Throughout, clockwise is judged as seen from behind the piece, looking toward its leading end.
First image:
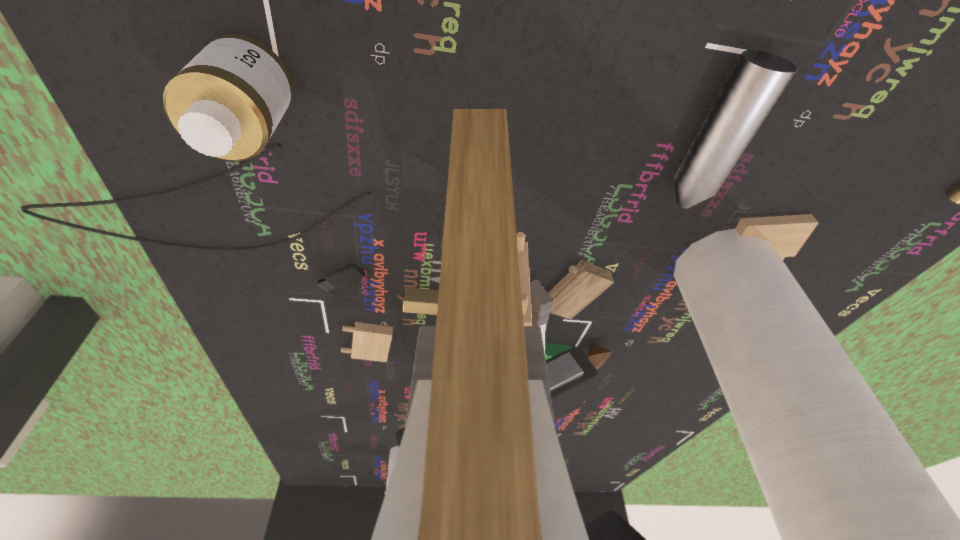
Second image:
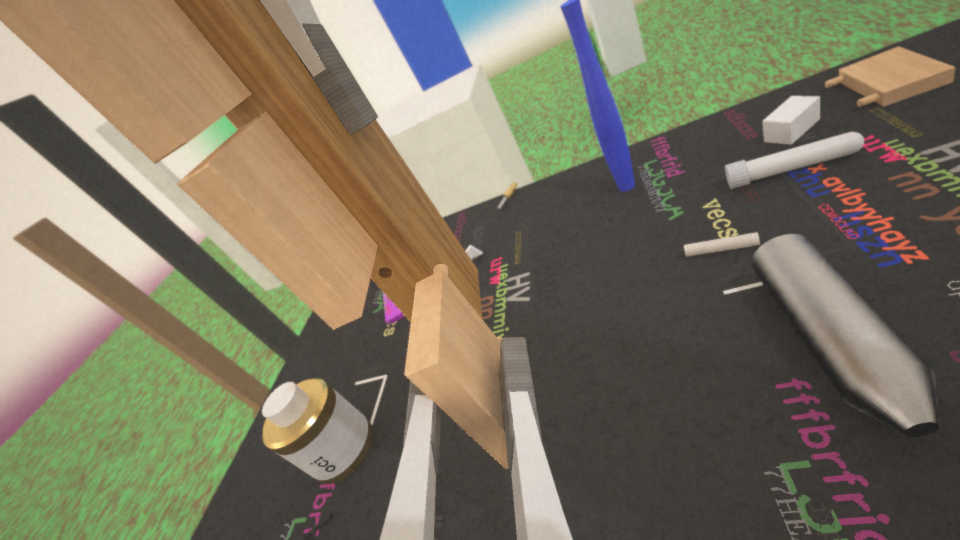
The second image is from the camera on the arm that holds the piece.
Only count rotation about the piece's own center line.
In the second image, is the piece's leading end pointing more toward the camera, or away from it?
away
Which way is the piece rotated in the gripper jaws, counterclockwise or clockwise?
counterclockwise
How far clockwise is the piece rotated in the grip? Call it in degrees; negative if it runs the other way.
-30
